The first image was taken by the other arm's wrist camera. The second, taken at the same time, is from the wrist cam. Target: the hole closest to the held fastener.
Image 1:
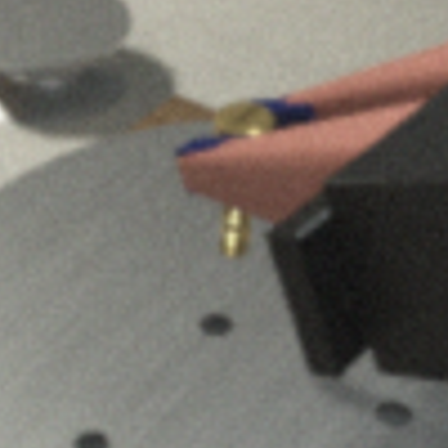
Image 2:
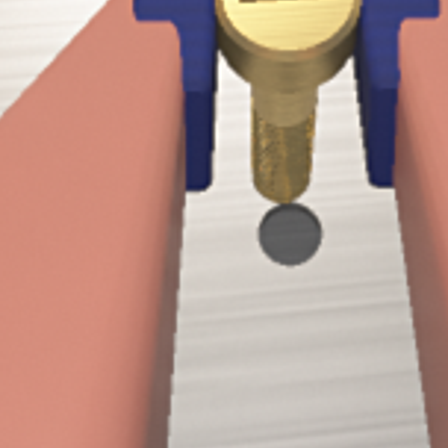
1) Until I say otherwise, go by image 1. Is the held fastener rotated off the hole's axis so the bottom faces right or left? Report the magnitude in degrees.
0°
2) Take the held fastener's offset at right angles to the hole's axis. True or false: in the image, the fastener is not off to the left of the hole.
True
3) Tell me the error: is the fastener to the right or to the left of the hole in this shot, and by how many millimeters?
To the right, 3 millimeters
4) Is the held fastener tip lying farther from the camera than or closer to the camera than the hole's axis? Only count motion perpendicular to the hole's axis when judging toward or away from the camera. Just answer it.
closer
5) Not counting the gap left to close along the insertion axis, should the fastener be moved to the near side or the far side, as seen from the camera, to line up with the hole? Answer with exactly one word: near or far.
far
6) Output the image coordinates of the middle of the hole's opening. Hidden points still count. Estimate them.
(216, 325)
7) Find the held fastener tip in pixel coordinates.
(234, 250)
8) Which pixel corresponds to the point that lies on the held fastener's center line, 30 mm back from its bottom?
(244, 127)
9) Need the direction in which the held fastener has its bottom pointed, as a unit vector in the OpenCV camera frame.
[0.00, 0.74, 0.67]
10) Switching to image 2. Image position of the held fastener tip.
(281, 175)
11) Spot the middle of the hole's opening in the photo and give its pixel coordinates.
(290, 233)
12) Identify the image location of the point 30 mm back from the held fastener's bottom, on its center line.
(287, 9)
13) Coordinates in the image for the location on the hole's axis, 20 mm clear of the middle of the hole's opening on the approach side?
(294, 154)
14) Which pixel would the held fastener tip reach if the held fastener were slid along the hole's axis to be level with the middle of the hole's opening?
(277, 272)
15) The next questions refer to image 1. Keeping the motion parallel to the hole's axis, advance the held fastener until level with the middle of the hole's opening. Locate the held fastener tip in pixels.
(227, 337)
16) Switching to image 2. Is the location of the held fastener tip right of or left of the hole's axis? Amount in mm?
left, 1 mm
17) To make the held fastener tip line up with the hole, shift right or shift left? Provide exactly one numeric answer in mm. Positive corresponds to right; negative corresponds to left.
1
